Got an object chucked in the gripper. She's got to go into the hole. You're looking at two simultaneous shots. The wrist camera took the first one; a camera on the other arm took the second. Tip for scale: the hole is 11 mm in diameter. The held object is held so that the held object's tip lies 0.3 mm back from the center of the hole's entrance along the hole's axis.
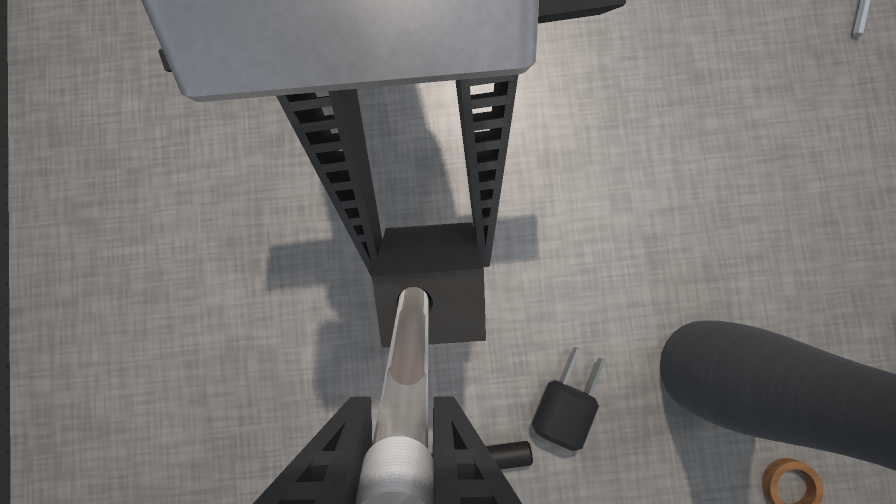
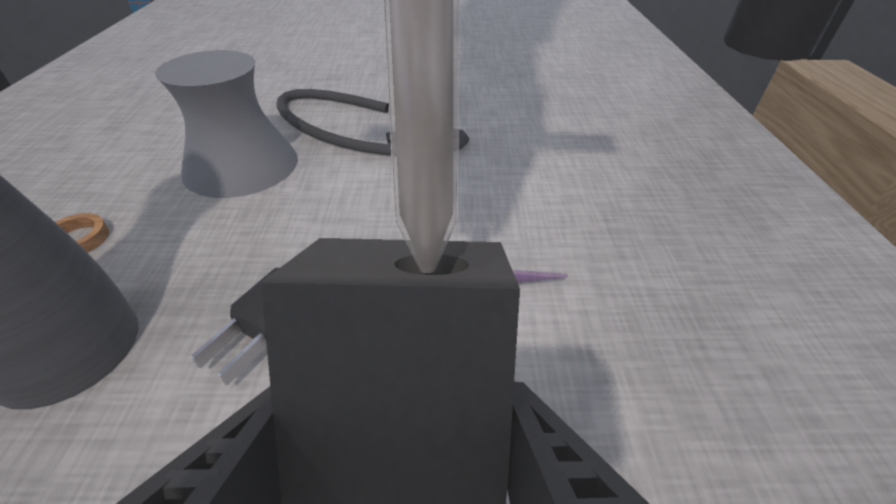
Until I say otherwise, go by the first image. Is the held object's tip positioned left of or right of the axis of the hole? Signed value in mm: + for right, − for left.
-0.3
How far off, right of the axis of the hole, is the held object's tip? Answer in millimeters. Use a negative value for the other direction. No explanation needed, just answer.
-0.3
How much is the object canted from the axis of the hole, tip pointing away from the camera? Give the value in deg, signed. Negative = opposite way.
8
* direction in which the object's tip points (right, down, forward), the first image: [-0.04, -0.25, 0.97]
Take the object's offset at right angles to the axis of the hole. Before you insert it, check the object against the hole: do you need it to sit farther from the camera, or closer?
Farther
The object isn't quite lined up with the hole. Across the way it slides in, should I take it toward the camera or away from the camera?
away
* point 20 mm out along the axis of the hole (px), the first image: (411, 342)
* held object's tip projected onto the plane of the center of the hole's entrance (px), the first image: (414, 291)
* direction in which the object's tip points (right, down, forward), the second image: [0.00, 0.92, 0.39]
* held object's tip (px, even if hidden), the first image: (414, 291)
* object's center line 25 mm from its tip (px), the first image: (411, 327)
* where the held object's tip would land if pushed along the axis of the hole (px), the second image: (427, 272)
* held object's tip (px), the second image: (427, 269)
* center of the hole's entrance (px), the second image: (431, 263)
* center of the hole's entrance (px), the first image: (414, 303)
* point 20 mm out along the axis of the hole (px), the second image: (433, 121)
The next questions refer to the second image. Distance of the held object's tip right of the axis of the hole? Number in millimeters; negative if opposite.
-0.6
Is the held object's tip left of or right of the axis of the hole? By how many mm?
0.6 mm left
